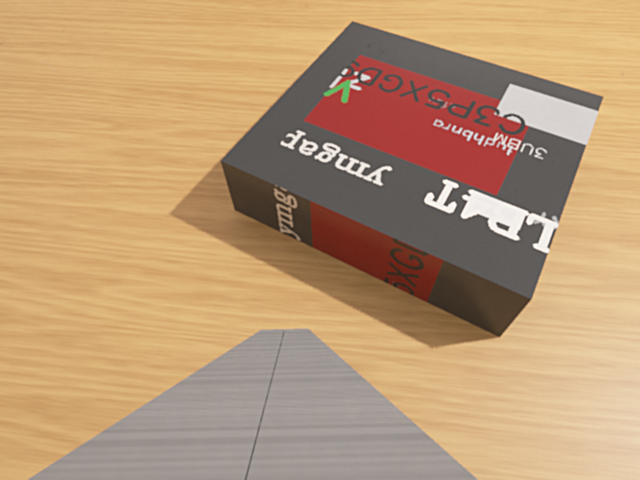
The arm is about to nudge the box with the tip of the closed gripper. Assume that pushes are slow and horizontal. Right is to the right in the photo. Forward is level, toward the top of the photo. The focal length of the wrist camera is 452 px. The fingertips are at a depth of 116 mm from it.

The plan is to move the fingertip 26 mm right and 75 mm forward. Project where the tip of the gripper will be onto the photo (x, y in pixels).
(370, 140)

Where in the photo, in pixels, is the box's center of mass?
(414, 154)

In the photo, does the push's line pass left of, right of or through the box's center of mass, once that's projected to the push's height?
Left of it

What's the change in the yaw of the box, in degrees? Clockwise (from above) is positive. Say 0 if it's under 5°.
23
